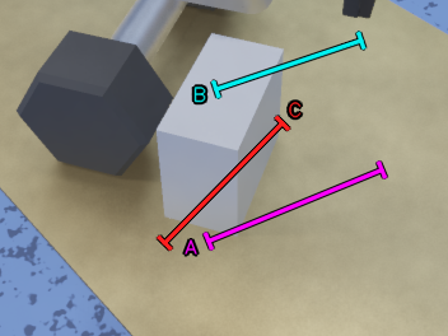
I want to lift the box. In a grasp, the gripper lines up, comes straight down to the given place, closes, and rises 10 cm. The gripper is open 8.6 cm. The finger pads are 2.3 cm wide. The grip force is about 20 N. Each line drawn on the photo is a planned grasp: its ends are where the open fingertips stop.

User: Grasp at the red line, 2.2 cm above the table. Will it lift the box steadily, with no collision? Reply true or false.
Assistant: false
